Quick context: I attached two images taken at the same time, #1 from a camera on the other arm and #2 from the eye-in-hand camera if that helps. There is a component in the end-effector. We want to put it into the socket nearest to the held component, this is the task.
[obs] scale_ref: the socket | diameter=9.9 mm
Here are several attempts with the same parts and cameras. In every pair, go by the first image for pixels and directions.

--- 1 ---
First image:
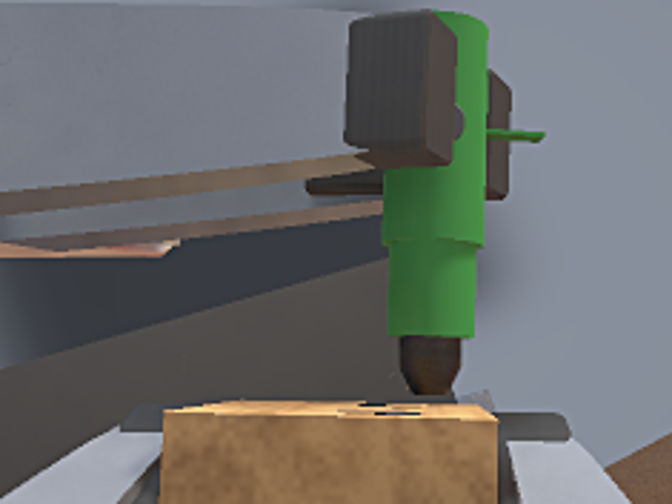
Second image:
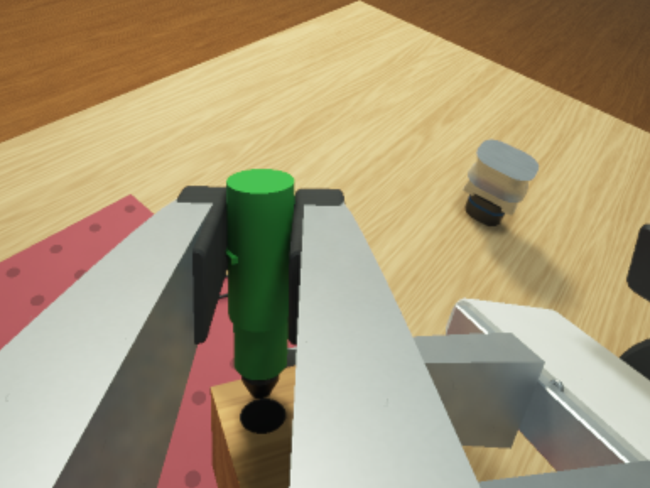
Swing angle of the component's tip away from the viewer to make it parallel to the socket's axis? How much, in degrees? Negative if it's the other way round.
0

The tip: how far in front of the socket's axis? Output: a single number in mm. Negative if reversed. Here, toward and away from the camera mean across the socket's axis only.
1.2

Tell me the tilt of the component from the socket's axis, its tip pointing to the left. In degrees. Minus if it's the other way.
0

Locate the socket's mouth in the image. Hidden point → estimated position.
(389, 405)

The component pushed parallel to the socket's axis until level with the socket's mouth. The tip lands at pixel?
(428, 407)

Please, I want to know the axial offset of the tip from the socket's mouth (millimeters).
1.7

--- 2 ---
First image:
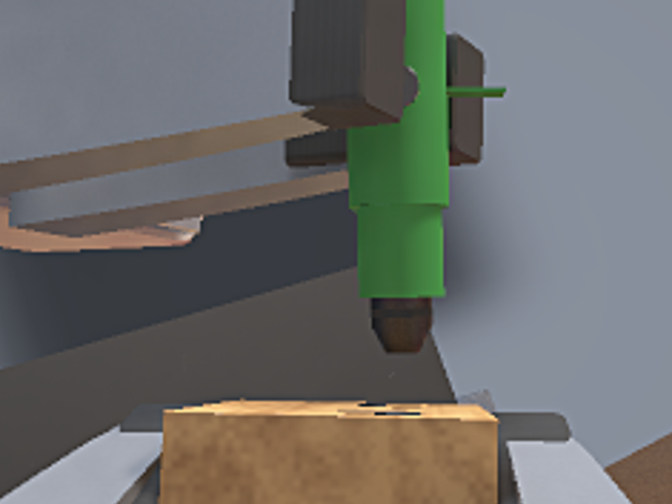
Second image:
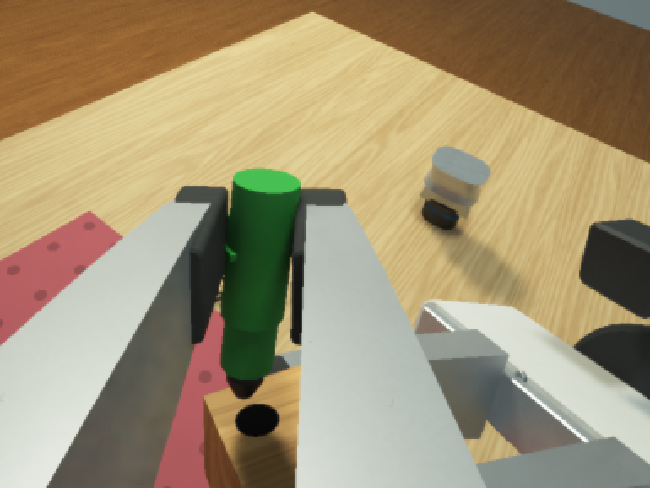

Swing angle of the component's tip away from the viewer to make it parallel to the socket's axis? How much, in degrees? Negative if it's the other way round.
-5

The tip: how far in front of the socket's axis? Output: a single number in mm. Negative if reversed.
-2.8

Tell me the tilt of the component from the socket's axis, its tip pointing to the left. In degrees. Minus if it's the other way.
-3

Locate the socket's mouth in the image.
(389, 405)

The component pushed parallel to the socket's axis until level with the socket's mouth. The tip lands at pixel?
(401, 405)

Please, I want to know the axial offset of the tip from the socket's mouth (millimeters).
7.5

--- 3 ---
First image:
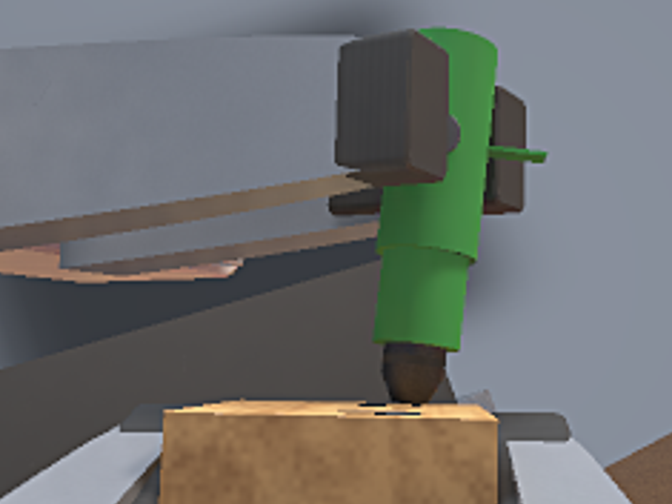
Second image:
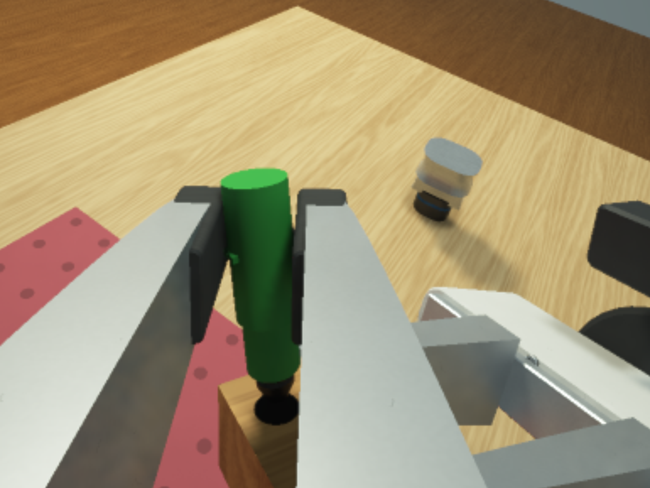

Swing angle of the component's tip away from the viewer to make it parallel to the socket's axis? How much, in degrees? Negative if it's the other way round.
4

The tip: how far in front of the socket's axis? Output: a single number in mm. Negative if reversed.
1.4

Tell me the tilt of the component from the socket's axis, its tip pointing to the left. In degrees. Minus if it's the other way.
5

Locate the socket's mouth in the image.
(389, 405)

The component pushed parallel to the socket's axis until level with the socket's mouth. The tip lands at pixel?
(409, 406)

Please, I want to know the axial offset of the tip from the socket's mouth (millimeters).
0.4
